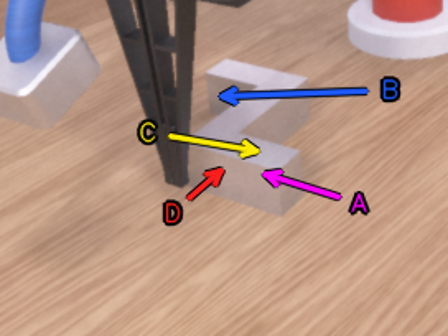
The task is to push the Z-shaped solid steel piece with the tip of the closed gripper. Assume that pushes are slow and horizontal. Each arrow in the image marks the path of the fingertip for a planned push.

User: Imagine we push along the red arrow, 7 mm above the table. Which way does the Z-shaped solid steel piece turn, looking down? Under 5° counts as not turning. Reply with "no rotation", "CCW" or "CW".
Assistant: no rotation
